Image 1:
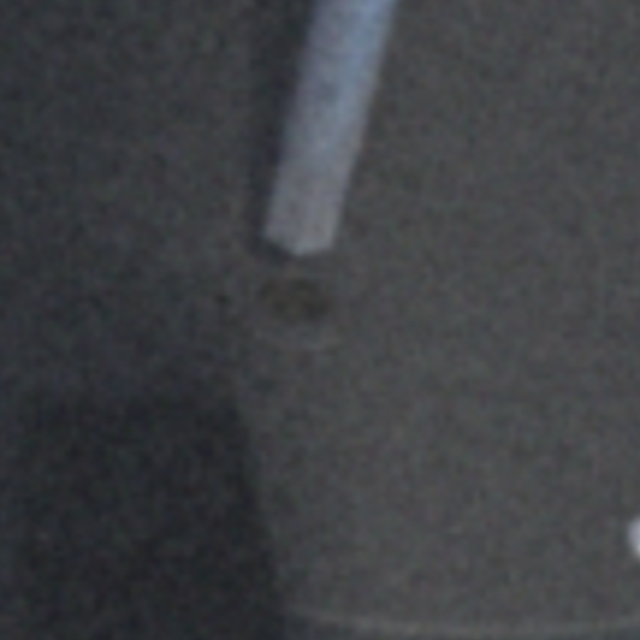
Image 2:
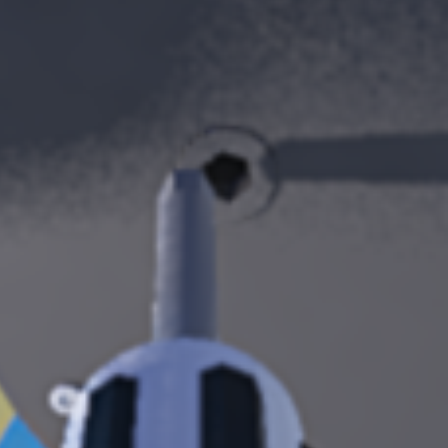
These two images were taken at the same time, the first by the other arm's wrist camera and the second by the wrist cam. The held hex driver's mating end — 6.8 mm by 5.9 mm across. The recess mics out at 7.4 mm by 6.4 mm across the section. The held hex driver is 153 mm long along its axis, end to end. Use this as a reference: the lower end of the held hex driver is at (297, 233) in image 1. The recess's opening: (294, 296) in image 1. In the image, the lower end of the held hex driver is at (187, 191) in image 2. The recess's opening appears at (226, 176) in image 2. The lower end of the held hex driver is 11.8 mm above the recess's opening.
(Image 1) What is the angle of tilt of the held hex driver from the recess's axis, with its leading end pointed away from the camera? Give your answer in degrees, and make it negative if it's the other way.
1
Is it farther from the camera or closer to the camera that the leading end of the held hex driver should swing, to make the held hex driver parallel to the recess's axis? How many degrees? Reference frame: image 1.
Closer, 1°
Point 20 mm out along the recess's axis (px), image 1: (335, 128)
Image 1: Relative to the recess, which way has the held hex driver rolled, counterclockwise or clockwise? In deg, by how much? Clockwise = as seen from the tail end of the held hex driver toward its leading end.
Counterclockwise, 19°
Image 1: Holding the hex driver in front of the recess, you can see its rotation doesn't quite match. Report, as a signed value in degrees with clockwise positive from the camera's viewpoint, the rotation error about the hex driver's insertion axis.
-19 degrees
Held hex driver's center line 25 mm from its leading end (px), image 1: (352, 12)
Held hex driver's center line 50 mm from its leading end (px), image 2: (185, 334)
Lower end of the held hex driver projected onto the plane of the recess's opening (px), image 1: (273, 331)
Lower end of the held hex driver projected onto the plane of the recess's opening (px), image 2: (186, 165)
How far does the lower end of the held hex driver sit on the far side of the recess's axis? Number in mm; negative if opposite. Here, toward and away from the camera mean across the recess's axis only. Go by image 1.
-5.5
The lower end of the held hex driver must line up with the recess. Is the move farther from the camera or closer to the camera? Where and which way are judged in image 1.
Farther
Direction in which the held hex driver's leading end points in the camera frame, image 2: [0.06, -0.46, 0.89]
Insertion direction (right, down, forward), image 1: [-0.09, 0.80, 0.60]
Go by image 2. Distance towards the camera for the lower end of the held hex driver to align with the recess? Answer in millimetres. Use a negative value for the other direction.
-1.9
